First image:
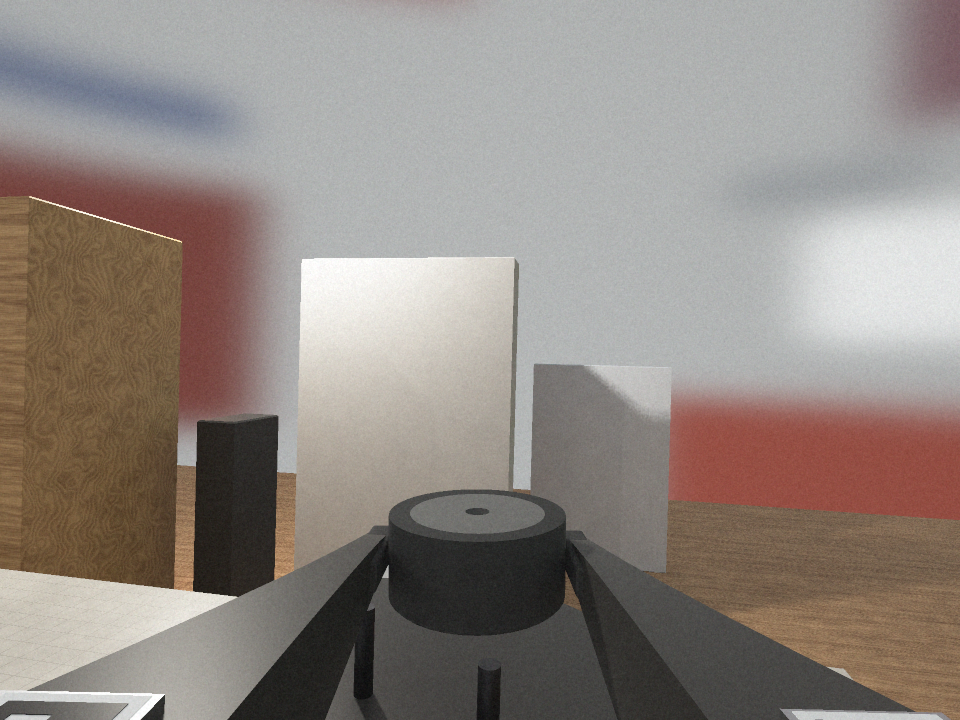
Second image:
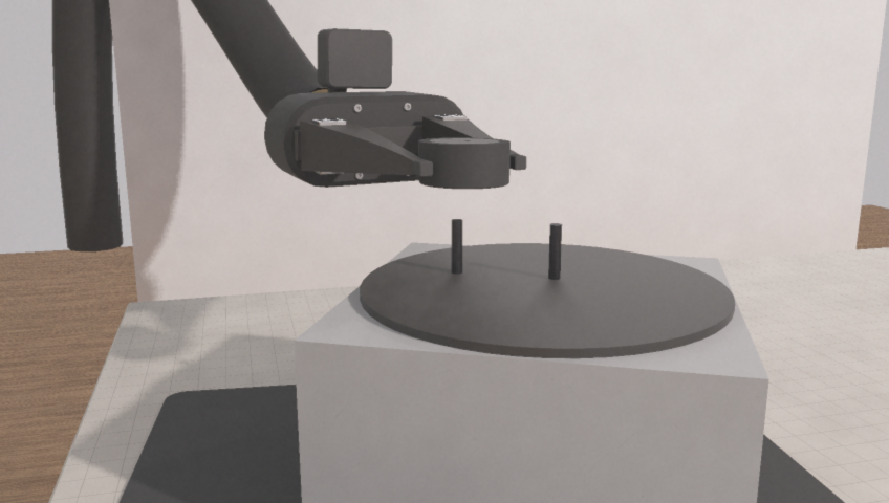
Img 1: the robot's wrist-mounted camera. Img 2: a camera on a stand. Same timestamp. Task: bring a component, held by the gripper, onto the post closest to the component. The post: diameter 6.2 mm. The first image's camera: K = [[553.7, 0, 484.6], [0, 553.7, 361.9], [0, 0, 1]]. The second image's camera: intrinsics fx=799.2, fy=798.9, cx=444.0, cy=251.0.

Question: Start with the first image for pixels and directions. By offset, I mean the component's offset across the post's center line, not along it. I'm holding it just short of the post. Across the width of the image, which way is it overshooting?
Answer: To the left.
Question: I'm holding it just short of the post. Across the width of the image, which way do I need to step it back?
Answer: To the right.
